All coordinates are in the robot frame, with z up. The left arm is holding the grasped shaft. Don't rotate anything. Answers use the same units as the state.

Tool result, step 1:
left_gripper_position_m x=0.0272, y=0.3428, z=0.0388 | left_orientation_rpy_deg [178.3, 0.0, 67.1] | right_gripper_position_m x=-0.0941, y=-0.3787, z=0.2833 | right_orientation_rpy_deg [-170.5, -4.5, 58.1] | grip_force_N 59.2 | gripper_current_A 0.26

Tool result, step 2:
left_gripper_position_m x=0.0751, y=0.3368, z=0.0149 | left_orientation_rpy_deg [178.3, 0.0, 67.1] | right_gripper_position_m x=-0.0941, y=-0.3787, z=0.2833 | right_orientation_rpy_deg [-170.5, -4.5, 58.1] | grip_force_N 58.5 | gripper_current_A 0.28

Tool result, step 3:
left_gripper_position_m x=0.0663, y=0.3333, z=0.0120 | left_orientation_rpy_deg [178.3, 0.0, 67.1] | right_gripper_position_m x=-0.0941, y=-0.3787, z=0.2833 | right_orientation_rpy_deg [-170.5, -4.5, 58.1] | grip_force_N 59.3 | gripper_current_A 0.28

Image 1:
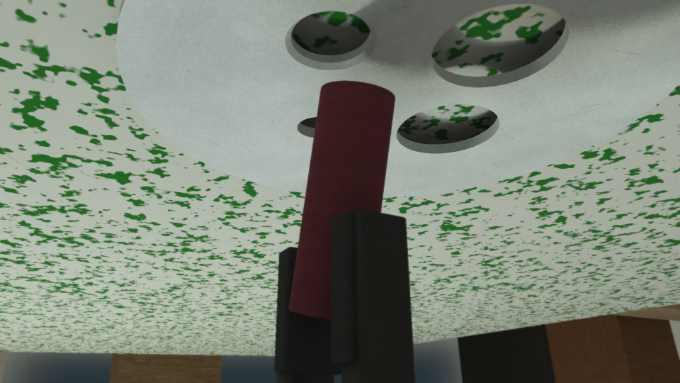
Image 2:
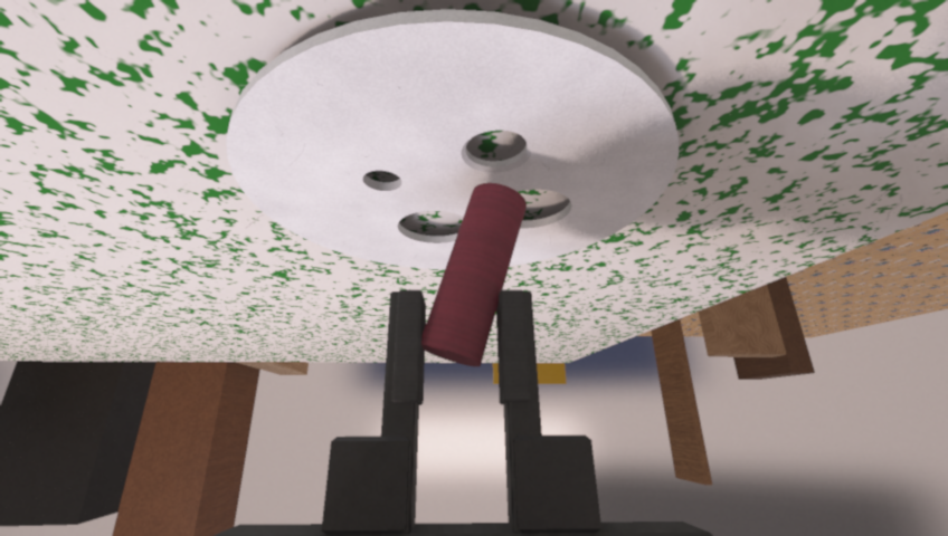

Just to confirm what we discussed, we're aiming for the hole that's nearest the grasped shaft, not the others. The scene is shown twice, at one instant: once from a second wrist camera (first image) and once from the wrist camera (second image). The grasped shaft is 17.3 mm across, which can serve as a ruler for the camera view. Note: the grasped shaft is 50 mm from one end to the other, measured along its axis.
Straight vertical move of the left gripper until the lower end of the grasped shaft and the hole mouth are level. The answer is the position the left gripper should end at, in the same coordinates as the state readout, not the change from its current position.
x=0.0663, y=0.3333, z=-0.0007
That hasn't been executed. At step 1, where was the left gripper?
x=0.0272, y=0.3428, z=0.0388
